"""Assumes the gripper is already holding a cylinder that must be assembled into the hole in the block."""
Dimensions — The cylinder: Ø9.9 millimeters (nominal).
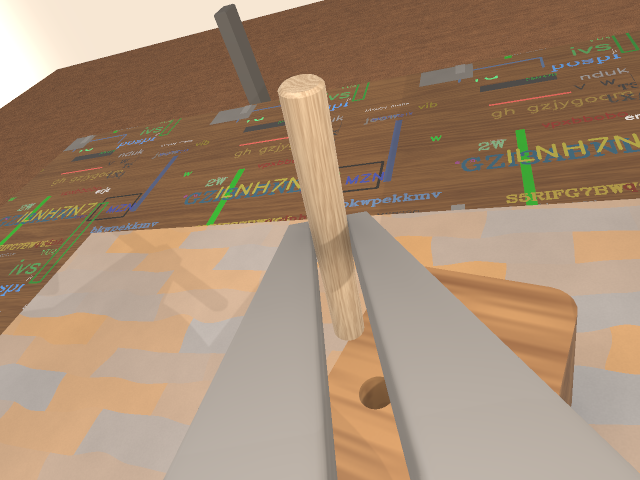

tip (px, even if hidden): x=349, y=329
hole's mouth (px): x=376, y=392
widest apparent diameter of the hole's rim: 37 px
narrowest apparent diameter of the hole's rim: 32 px
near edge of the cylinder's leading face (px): x=352, y=339
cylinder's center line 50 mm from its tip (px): x=325, y=211
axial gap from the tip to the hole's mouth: 7.7 mm
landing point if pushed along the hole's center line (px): x=355, y=343

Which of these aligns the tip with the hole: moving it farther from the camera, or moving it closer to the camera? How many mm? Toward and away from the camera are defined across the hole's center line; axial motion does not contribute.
closer, 20.4 mm

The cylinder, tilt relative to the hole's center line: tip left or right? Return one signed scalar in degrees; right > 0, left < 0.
-6.2

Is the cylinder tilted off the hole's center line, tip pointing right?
no

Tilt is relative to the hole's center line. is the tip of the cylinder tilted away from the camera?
yes

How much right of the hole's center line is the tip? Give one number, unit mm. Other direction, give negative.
-0.8

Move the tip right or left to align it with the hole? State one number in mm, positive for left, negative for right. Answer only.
-0.8
